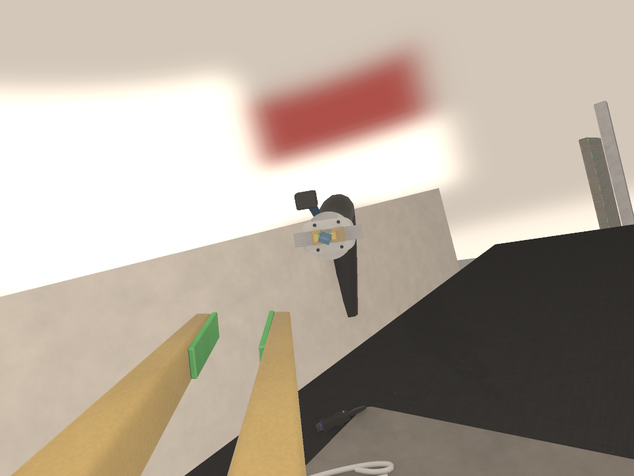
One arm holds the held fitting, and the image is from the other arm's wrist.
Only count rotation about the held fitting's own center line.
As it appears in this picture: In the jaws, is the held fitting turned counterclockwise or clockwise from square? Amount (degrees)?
clockwise, 26°

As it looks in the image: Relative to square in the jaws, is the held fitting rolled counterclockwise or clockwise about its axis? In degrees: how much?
clockwise, 26°

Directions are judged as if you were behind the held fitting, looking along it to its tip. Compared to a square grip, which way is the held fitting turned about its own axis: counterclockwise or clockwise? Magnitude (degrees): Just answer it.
counterclockwise, 26°
